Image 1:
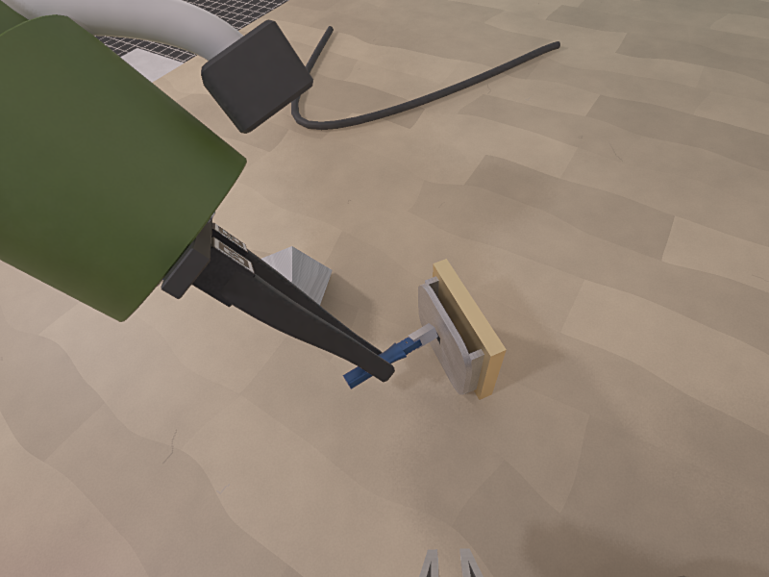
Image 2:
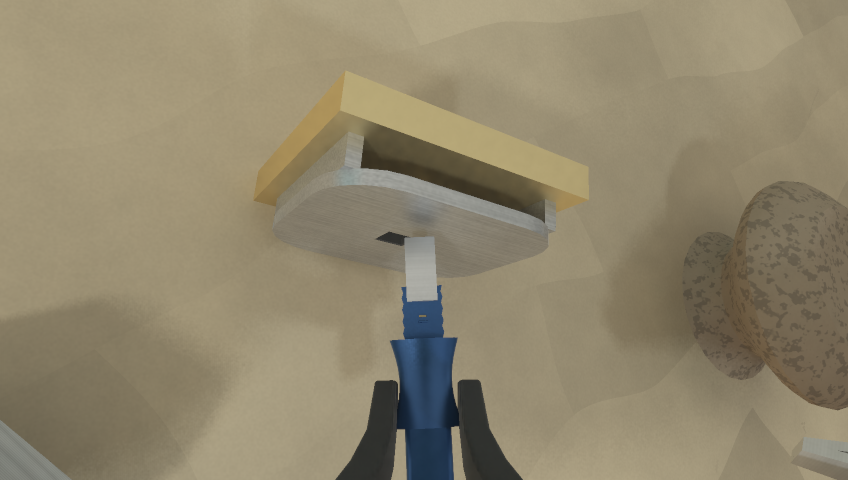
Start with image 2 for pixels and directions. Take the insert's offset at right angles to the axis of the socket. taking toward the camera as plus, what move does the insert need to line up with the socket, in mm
-8.0 mm
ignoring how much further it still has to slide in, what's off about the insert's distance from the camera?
it's too close
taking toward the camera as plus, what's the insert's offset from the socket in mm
+8.0 mm
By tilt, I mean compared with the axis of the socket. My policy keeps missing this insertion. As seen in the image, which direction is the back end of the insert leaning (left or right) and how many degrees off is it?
Right, 7 degrees
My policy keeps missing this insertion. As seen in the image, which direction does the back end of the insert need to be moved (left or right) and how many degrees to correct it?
Left, 7 degrees
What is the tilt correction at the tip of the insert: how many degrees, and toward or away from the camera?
6° away from the camera
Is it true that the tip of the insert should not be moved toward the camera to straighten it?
Yes
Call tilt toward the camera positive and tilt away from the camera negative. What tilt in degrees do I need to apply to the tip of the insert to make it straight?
-6°
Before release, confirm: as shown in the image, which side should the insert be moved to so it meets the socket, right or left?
Left
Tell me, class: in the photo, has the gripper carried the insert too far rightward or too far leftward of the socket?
It has carried it too far rightward.
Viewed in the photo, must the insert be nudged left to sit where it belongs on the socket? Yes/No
Yes
